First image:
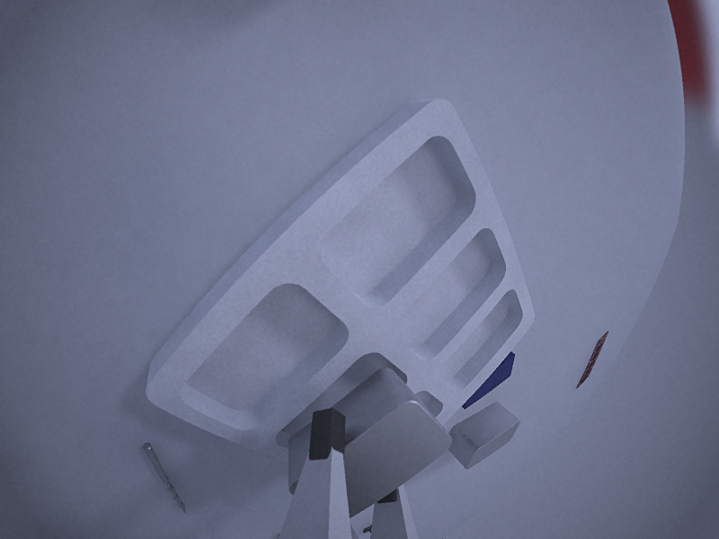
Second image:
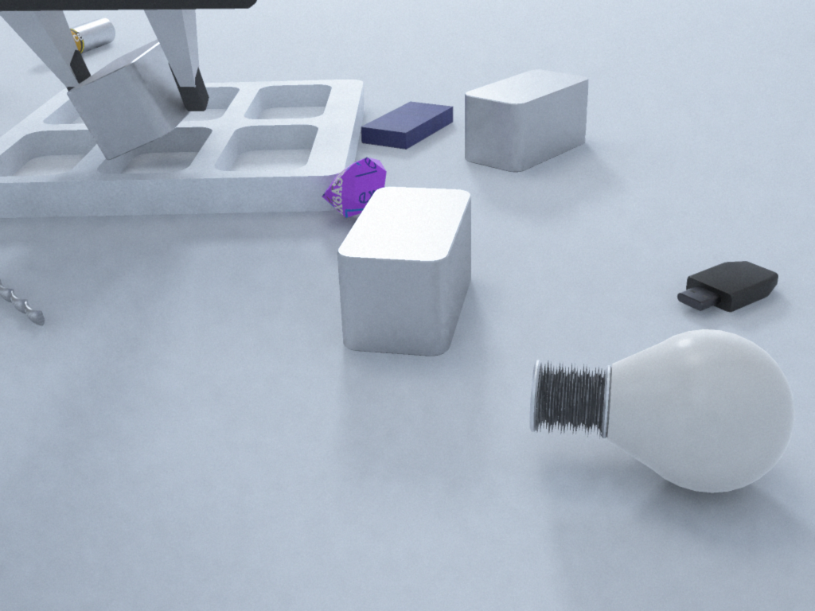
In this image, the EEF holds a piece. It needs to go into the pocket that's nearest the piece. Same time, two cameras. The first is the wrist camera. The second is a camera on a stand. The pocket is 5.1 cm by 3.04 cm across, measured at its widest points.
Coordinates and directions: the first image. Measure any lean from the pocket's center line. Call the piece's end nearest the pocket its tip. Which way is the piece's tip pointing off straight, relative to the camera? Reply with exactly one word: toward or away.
away

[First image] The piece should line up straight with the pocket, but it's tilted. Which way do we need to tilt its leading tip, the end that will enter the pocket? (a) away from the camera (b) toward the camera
b

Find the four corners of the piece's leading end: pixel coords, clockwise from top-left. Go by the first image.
(283, 441), (385, 362), (426, 406), (331, 478)

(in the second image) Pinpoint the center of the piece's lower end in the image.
(159, 126)

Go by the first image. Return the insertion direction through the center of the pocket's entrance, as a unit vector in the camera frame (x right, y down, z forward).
[-0.44, -0.34, 0.83]

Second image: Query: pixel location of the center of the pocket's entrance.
(157, 148)

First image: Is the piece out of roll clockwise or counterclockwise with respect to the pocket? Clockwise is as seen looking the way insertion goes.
Clockwise

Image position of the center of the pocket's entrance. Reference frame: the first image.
(343, 412)

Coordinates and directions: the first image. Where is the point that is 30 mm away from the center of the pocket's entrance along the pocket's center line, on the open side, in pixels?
(384, 475)

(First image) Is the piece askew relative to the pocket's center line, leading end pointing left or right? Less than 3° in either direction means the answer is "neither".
Right

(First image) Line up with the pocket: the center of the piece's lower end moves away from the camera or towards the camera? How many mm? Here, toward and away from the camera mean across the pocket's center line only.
1.2 mm towards

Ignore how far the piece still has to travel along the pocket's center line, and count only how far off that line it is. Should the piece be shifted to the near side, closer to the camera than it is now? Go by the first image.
Yes

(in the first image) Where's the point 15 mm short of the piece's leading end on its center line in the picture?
(365, 452)

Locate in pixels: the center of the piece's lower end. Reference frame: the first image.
(356, 426)

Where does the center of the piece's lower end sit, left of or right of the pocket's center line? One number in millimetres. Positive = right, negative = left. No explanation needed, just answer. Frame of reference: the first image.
1.2

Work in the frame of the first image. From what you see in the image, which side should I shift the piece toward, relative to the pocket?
The left

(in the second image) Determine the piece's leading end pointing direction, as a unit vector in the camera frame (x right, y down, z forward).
[0.41, 0.82, 0.40]

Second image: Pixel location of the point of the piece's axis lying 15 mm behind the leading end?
(136, 86)

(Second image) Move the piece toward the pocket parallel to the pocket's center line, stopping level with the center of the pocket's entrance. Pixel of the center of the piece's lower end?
(162, 148)

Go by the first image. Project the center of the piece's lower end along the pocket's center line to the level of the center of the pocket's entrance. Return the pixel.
(347, 412)

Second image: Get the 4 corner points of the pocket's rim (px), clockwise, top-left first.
(133, 128), (215, 126), (185, 172), (91, 174)

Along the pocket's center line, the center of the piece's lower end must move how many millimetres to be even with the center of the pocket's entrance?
7.6 mm

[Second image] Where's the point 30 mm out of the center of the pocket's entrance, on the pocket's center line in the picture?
(144, 61)

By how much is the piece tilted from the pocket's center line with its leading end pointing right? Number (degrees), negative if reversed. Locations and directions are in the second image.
22

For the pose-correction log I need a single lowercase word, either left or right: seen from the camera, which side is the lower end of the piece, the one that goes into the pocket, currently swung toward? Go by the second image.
right

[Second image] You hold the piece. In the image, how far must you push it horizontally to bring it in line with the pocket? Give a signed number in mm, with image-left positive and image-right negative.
+1.6 mm
